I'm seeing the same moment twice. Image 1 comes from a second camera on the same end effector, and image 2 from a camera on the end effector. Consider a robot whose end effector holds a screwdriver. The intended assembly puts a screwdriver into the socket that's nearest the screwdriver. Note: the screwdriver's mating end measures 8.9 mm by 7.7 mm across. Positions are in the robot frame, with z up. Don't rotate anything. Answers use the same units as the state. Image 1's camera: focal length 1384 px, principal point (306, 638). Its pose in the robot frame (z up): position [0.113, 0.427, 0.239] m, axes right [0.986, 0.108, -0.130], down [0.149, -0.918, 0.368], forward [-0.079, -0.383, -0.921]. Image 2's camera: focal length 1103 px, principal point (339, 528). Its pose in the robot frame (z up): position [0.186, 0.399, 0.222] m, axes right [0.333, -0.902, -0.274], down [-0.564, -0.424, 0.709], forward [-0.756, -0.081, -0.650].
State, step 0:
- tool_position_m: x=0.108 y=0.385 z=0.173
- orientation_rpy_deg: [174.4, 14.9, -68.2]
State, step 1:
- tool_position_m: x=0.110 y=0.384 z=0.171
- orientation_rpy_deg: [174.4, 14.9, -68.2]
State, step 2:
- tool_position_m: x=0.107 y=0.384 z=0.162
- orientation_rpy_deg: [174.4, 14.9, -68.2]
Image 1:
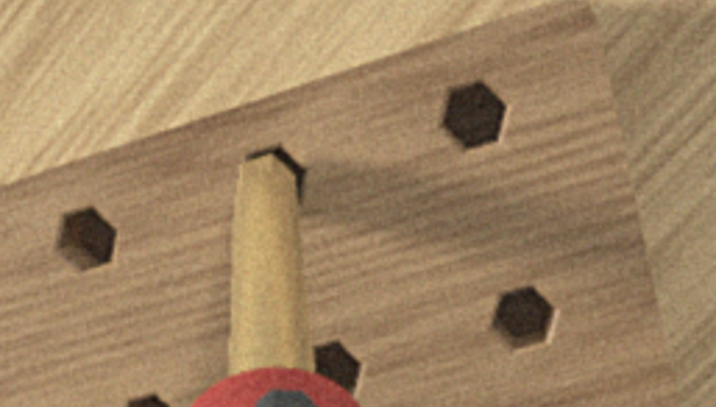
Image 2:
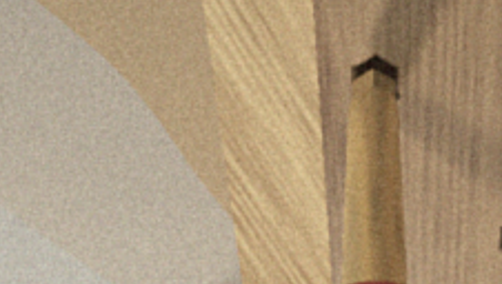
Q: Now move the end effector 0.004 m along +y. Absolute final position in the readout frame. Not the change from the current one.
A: x=0.107 y=0.388 z=0.162
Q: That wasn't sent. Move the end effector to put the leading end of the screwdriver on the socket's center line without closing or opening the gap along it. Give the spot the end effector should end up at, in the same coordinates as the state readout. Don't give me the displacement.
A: x=0.108 y=0.384 z=0.162
